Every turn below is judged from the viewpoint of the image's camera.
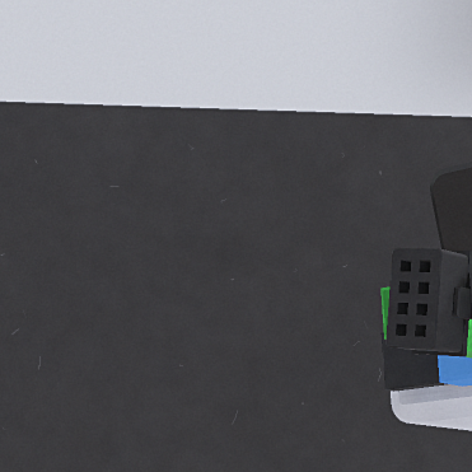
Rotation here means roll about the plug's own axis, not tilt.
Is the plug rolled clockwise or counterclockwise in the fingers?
Clockwise
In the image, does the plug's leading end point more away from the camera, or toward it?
Toward
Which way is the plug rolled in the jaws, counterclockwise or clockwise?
Clockwise
